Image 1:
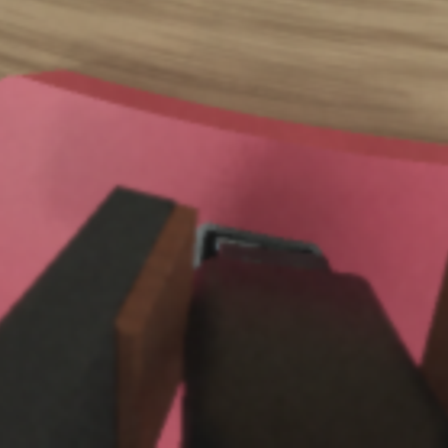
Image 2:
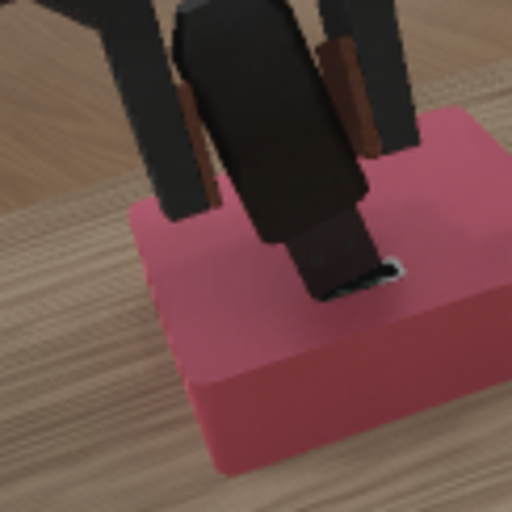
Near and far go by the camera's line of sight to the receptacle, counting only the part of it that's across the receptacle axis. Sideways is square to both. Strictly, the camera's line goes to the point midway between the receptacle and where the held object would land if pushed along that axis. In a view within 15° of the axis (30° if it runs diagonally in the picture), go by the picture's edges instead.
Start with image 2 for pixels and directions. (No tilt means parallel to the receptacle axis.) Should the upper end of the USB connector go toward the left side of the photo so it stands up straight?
No

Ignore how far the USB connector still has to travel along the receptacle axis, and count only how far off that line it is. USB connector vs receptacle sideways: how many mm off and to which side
2 mm, left
